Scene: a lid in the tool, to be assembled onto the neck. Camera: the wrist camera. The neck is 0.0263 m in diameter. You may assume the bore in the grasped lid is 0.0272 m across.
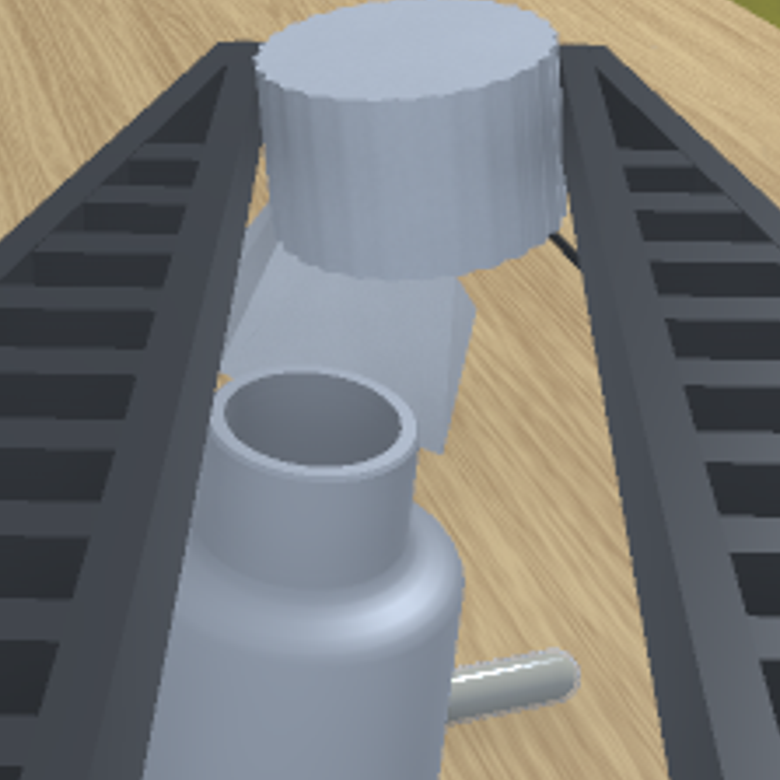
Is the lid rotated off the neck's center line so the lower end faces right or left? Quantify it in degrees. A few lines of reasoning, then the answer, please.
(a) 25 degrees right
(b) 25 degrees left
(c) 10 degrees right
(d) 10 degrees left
Lower end at (419, 212)
10 mm back along its center line: (411, 123)
If it were straight, that would be at (429, 122)
The difference has a component of 17.8 px left
At about 9.74 px/mm, that's 17.8 / 9.74 = 1.8 mm
Its back end leans asin(1.8 / 10) = 10° that way, so its lower end points right
Answer: c
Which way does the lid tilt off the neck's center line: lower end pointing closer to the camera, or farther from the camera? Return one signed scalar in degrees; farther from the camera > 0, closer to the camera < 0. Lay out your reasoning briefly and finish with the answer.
Lower end at (419, 212)
10 mm back along its center line: (411, 123)
If it were straight, that would be at (429, 122)
The difference has a component of 1.0 px closer to the camera
At about 3.42 px/mm, that's 1.0 / 3.42 = 0.3 mm
Its back end leans asin(0.3 / 10) = 2° that way, so its lower end points farther from the camera
Answer: 2
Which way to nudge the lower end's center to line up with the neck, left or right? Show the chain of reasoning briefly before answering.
Lower end at (419, 212), neck at (313, 417)
Gap along the axis ≈ 36.2 mm
Pushed straight on, it lands at (384, 514)
Its miss has a component of 81.3 px right
Scale that way ≈ 8.65 px/mm
Offset = 81.3 / 8.65 = 9.4 mm
Answer: Left
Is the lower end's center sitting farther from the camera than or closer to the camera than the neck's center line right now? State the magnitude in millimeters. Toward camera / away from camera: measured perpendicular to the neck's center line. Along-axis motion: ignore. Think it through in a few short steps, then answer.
Lower end at (419, 212), neck at (313, 417)
Gap along the axis ≈ 36.2 mm
Pushed straight on, it lands at (384, 514)
Its miss has a component of 87.7 px closer to the camera
Scale that way ≈ 4.74 px/mm
Offset = 87.7 / 4.74 = 18.5 mm
Answer: 18.5 mm closer
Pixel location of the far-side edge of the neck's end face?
(320, 366)
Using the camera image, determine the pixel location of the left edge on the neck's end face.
(209, 405)
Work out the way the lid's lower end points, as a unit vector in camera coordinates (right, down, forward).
[0.09, 0.95, 0.29]
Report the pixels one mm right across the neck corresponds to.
8.3
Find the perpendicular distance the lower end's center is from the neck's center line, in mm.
20.8
